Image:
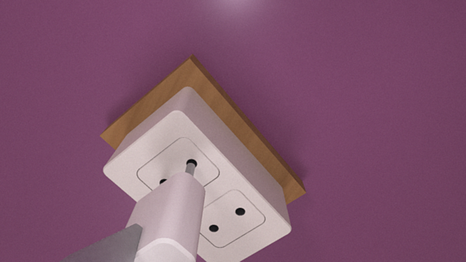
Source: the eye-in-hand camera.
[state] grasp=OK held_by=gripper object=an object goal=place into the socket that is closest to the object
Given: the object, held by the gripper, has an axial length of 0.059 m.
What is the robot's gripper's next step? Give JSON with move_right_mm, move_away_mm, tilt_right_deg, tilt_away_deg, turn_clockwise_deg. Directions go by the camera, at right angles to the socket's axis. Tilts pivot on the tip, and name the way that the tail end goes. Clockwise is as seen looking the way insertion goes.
{"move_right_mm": 0.1, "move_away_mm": 0.0, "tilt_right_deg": 0, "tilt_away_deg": 0, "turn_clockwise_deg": 0}
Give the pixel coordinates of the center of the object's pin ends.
[177, 176]
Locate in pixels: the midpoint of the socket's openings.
[178, 173]
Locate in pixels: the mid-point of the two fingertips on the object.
[156, 244]
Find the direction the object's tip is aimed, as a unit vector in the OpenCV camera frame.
[0.01, -0.43, 0.90]
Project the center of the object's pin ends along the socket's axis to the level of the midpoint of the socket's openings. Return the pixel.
[177, 173]
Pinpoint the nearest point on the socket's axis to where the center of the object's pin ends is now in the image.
[177, 176]
